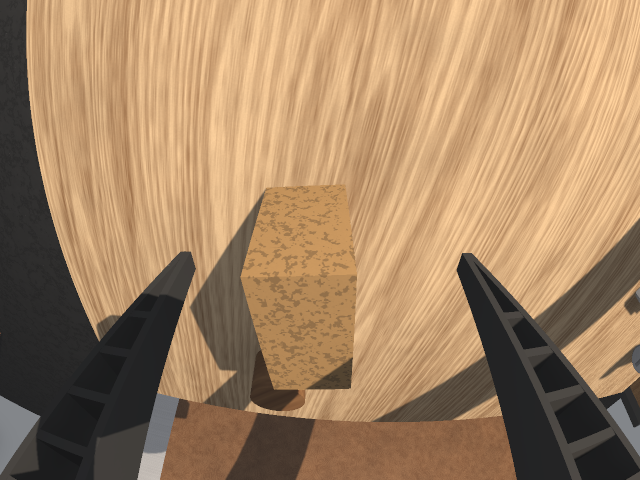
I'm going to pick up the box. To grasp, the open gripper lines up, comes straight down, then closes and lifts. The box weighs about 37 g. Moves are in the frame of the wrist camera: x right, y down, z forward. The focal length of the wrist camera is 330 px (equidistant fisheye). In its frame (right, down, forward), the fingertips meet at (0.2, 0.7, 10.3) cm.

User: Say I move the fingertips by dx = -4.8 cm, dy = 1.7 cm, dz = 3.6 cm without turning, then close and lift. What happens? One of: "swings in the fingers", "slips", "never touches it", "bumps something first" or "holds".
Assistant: bumps something first
